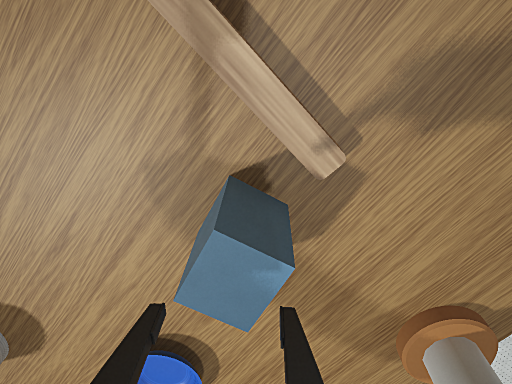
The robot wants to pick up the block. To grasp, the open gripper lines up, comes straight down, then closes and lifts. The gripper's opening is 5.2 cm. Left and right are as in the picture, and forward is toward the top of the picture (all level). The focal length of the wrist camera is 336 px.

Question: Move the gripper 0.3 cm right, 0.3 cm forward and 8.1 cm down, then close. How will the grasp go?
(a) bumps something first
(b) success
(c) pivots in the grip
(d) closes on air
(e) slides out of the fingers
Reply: e

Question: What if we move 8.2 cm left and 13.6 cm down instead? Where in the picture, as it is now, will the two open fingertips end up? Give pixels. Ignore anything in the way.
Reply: (114, 186) and (176, 187)

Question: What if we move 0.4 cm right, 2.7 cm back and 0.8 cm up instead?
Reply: (176, 364) and (287, 368)

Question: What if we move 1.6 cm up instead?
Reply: (155, 336) and (280, 340)

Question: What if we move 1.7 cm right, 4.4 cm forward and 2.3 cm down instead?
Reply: (204, 199) and (317, 201)

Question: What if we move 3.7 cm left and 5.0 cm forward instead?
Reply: (60, 209) and (189, 211)

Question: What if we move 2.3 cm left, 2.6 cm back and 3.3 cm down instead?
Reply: (147, 299) and (236, 302)

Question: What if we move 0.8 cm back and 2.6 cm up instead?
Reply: (149, 371) and (280, 375)

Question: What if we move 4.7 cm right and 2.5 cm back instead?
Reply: (266, 350) and (375, 353)
